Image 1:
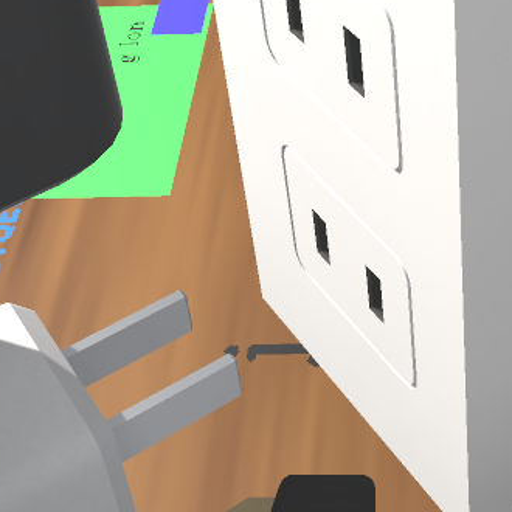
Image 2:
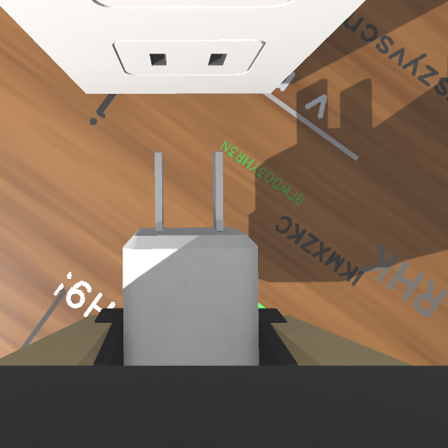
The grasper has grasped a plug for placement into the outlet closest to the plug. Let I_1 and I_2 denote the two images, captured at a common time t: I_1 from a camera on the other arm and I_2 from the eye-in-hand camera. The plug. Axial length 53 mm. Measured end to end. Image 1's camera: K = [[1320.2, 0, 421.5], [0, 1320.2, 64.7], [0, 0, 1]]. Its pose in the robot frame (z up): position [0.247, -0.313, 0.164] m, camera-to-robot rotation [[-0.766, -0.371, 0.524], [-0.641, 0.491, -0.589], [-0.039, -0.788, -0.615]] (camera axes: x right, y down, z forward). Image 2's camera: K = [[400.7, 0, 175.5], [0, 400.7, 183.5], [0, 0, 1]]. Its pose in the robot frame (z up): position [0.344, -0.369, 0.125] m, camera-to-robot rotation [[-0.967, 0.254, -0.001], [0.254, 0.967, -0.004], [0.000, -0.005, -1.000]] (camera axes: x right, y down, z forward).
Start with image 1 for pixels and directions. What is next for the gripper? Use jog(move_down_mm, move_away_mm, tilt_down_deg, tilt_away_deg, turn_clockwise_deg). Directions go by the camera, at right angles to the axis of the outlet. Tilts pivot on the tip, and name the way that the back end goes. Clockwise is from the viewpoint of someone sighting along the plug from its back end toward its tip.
jog(-0.2, -0.3, 0, 0, 0)
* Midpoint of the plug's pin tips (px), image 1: [212, 340]
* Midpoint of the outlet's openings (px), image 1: [347, 265]
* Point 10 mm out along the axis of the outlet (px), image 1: [281, 301]
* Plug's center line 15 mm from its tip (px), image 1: [100, 400]
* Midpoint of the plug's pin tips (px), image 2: [188, 151]
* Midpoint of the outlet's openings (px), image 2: [187, 59]
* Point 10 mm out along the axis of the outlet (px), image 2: [188, 106]
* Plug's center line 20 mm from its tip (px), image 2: [189, 244]
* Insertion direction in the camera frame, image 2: [0.00, -1.00, 0.00]
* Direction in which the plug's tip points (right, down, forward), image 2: [-0.01, -1.00, 0.01]
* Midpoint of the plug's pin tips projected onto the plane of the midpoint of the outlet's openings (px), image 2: [187, 60]
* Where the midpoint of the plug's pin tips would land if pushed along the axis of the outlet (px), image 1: [347, 267]
